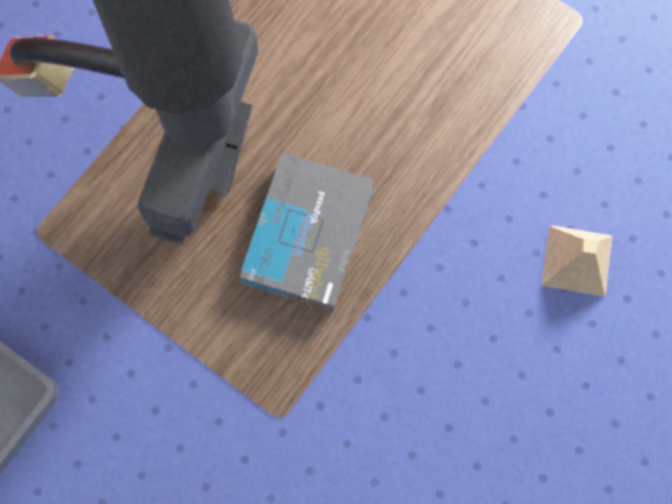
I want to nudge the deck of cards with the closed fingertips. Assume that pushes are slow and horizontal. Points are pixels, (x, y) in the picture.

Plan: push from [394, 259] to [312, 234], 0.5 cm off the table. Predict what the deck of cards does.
It slides along with almost no turn.

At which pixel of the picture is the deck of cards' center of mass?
[307, 231]

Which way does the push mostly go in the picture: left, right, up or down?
left
